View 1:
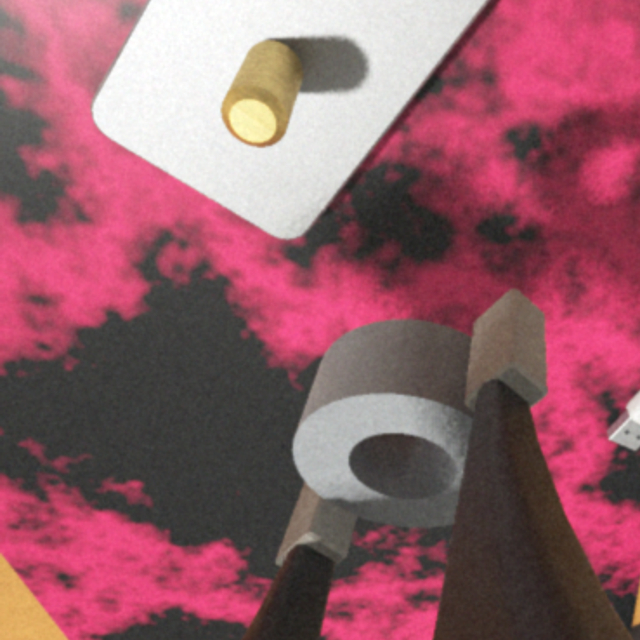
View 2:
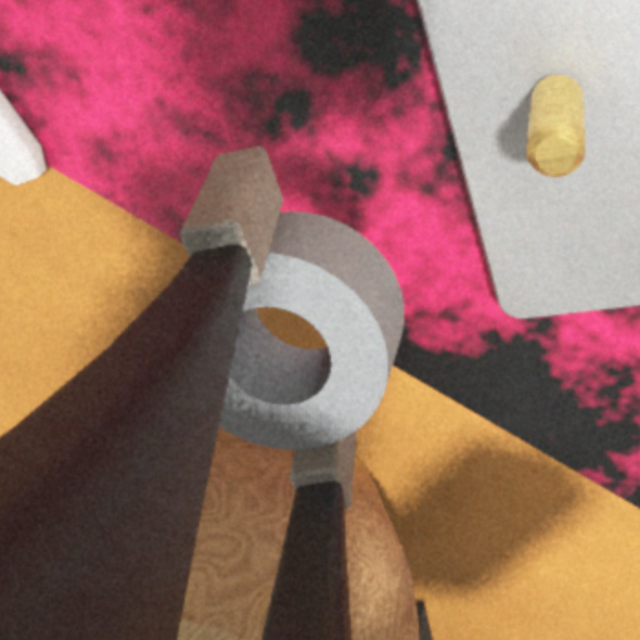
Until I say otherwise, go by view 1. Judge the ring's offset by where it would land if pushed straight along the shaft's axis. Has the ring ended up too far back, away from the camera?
Yes
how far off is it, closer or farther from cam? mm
farther, 18.9 mm
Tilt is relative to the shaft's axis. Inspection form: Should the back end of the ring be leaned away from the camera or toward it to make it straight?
The back end should be leaned 7° toward the camera.
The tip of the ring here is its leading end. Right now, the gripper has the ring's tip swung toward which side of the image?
Right
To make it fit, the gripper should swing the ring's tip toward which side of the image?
Left
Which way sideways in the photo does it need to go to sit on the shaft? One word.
left
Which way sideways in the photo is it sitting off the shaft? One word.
right
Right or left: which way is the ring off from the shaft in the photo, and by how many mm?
Right, 32.1 mm
